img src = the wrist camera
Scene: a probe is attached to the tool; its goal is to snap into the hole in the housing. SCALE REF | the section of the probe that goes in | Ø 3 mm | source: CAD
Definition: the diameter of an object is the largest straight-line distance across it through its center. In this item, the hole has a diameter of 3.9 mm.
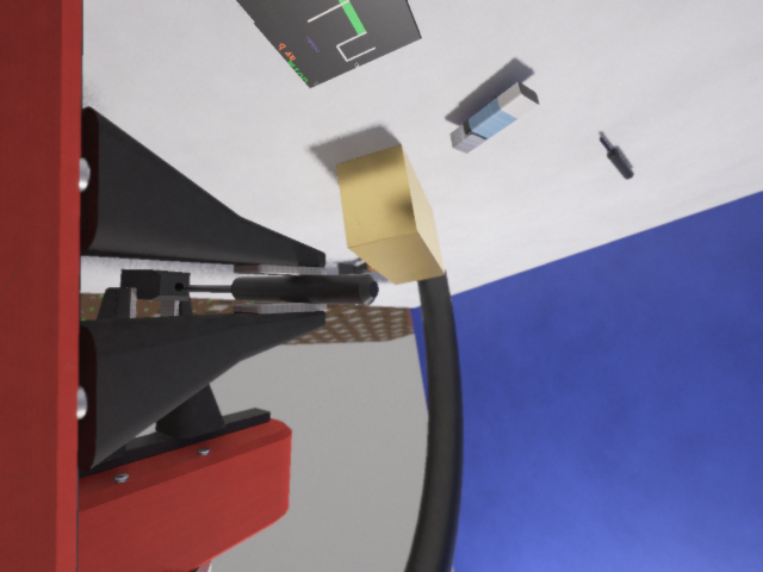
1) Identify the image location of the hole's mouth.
(179, 286)

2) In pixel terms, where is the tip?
(184, 288)

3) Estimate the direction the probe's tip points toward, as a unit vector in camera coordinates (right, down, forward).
[-0.82, 0.00, 0.57]

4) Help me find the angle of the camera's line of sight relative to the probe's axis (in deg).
30

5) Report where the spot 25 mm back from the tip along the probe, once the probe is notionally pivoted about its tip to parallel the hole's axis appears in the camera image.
(224, 291)

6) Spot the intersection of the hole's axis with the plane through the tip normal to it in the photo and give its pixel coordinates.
(191, 287)

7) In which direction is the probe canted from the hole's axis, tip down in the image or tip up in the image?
Down

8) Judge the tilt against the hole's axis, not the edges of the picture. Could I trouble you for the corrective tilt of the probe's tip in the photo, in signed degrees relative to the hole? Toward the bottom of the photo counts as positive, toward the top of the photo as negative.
-2°

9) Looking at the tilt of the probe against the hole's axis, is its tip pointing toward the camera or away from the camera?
Away

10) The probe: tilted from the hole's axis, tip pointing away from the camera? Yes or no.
Yes

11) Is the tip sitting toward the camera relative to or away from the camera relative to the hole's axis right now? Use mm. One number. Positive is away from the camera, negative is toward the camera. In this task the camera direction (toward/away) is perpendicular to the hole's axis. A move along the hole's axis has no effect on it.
-3.0

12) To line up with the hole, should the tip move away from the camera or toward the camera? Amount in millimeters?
3.0 mm away

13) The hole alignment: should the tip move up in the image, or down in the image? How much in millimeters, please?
0.6 mm up
